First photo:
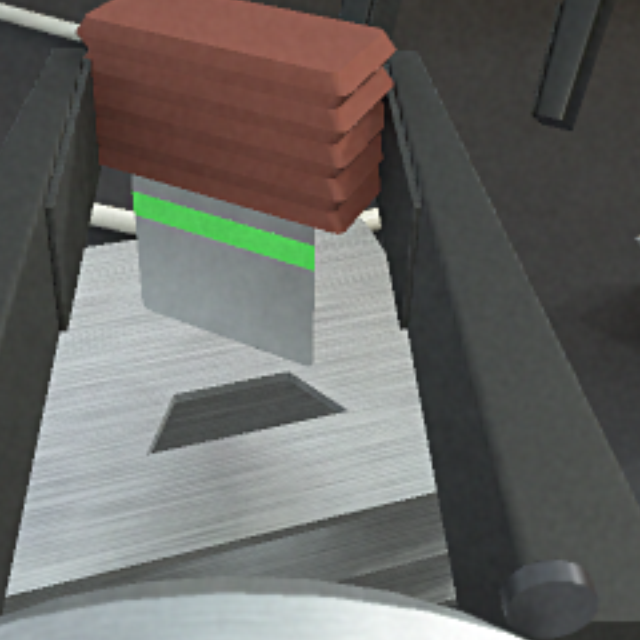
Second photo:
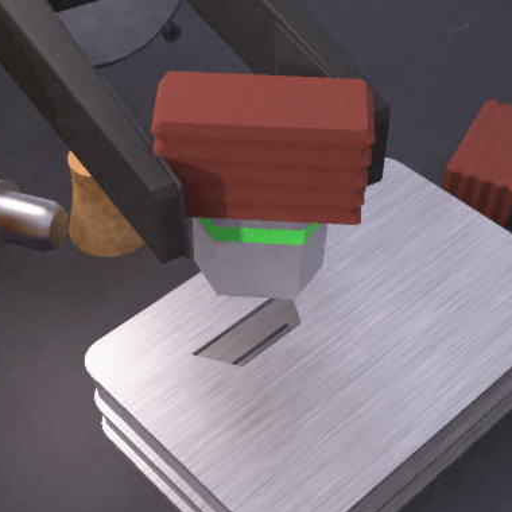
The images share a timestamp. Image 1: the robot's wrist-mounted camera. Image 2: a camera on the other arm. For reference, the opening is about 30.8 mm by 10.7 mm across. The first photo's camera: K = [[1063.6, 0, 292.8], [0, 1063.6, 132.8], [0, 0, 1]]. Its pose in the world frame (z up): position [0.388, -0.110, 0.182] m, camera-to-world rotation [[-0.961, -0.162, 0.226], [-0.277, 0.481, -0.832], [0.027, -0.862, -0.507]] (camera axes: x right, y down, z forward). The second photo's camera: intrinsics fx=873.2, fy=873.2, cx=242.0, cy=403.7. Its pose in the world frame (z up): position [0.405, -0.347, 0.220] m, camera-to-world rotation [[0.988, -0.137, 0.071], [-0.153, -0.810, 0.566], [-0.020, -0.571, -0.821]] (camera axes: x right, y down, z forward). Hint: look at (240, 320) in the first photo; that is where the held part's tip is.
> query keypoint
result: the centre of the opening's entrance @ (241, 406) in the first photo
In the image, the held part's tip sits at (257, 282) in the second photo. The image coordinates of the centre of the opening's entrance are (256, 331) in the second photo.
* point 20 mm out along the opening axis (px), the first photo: (241, 303)
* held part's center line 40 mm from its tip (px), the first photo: (233, 67)
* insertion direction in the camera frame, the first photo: [-0.03, 0.86, 0.51]
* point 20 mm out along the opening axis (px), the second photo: (256, 270)
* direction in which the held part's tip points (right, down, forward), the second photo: [-0.01, 0.56, 0.83]
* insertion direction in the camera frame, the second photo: [0.02, 0.57, 0.82]
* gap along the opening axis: 16.6 mm
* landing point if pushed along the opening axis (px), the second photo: (257, 332)
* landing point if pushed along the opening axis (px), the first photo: (240, 405)

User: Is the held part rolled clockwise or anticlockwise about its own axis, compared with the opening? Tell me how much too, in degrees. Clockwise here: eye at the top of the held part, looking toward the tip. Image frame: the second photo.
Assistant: clockwise, 45 degrees

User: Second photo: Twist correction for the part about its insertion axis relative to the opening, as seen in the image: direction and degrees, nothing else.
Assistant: counterclockwise 45°

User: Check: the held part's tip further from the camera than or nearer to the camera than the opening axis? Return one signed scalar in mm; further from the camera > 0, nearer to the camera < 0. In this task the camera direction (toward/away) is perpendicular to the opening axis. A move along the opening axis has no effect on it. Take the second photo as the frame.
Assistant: -0.2

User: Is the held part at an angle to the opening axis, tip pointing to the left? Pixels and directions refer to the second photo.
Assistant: yes

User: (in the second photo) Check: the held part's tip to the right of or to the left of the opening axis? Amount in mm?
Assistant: right, 0.2 mm
